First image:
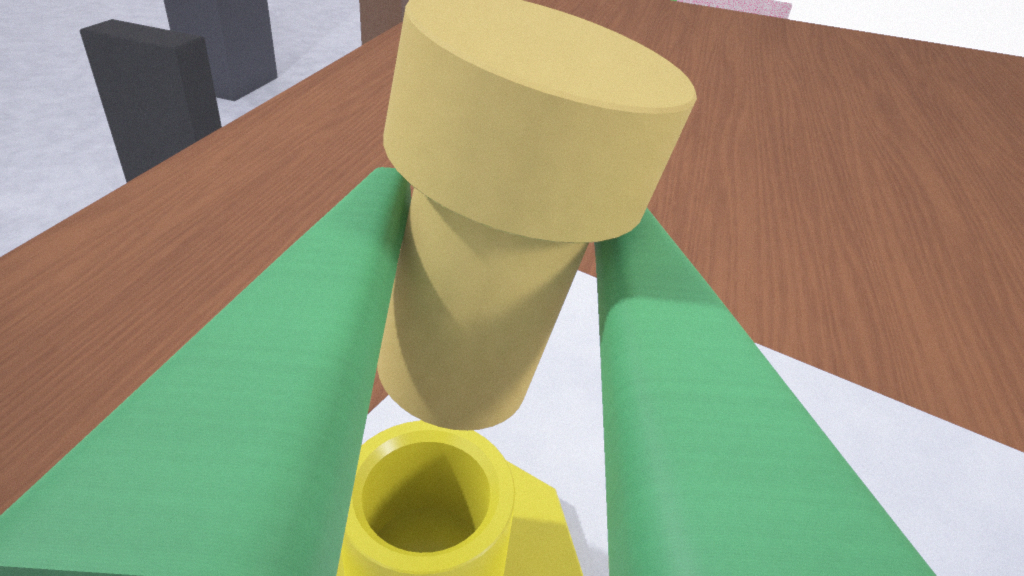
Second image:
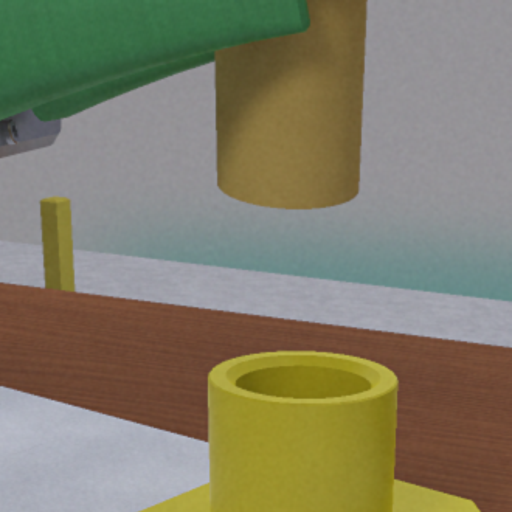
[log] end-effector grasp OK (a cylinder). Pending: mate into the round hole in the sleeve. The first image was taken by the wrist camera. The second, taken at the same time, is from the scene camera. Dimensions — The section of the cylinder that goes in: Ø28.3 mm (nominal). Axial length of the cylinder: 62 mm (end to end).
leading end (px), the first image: (453, 370)
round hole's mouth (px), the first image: (426, 487)
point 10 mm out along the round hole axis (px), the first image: (427, 460)
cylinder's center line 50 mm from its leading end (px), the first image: (530, 123)
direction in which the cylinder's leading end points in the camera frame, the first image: [-0.27, 0.78, 0.57]
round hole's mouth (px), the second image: (304, 375)
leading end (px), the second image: (288, 185)
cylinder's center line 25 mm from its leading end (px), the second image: (290, 58)
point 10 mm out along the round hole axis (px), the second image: (304, 330)
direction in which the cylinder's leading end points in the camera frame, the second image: [-0.10, 0.86, 0.50]
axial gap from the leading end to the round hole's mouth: 41.3 mm
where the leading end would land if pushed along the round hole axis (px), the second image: (287, 381)
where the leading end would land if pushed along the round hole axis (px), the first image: (447, 500)
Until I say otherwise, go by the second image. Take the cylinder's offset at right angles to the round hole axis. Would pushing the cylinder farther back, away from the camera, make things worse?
No
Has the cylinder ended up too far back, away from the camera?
No
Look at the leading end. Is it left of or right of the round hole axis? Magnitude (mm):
left, 3.6 mm
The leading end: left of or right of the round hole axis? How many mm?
left, 3.6 mm
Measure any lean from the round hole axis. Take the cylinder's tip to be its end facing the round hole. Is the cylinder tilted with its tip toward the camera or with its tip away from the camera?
It's tilted 11° with its tip away from the camera.
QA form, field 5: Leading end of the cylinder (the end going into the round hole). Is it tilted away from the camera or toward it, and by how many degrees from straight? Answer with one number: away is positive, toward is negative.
11°
